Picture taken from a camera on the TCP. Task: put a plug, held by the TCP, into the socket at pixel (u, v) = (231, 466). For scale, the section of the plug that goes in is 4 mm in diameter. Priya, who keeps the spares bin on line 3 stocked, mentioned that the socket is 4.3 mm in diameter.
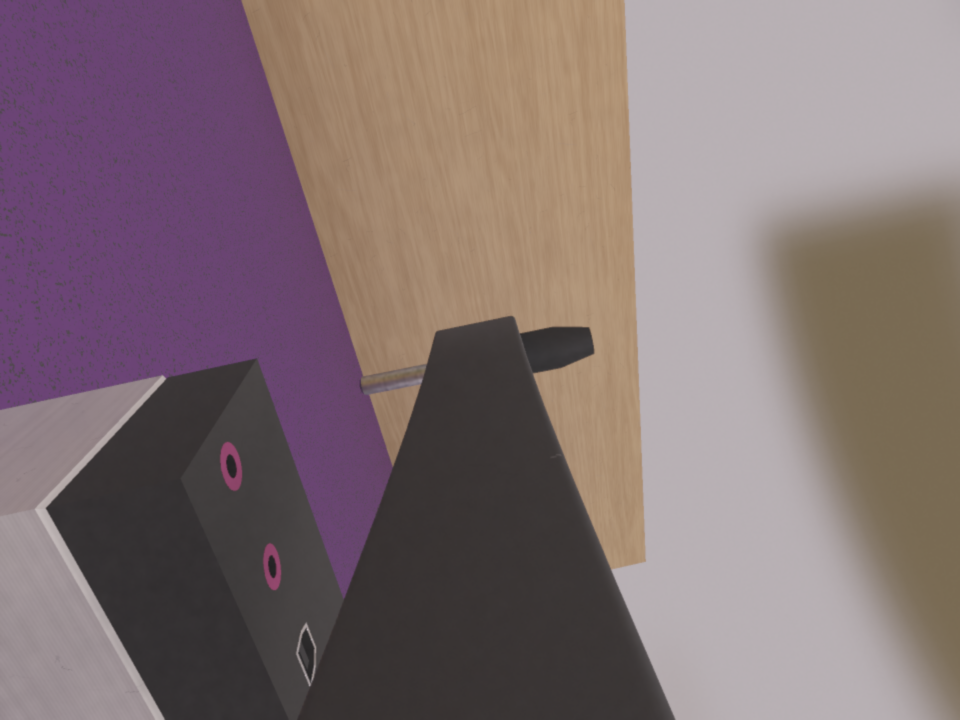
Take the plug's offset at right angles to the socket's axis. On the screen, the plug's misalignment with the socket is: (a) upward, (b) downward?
(a) upward
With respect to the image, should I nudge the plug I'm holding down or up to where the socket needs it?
down
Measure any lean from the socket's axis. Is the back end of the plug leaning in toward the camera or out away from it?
toward
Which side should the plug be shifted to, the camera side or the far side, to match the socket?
The camera side, 20 mm.
